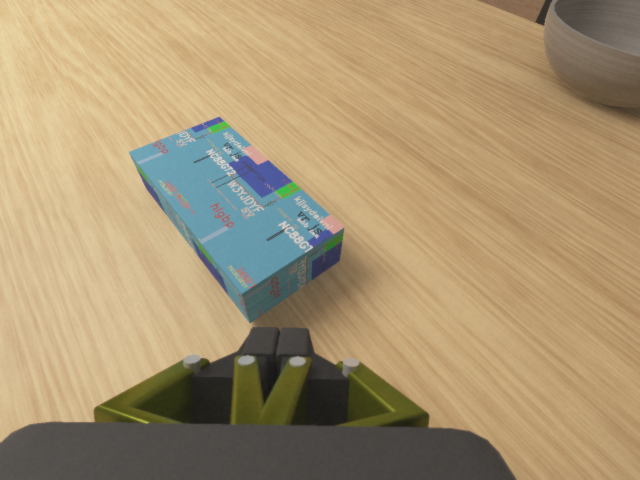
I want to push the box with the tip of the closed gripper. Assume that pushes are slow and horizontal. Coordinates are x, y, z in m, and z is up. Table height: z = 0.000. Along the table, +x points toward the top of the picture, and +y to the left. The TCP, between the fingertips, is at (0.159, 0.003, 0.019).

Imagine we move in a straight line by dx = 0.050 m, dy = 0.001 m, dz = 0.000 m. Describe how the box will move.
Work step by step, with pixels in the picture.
The push goes from (279, 357) to (285, 245).
In the picture, it goes mostly up.
The center of mass is at (232, 205). Projected to the push's height, it's at (230, 197).
The push's line passes right of the center of mass.
Pushing up, right of the center of mass, turns it counterclockwise.
Answer: It slides, and turns counterclockwise by about 10° (seen from above).

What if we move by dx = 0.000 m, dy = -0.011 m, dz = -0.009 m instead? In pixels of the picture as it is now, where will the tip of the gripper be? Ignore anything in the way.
(310, 365)

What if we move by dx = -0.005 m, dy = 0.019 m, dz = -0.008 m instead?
(228, 378)

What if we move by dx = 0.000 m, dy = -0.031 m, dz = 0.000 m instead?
(366, 358)

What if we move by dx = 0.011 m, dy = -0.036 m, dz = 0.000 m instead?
(378, 329)

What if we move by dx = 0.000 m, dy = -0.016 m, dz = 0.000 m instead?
(324, 357)

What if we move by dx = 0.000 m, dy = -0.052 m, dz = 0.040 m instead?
(463, 306)
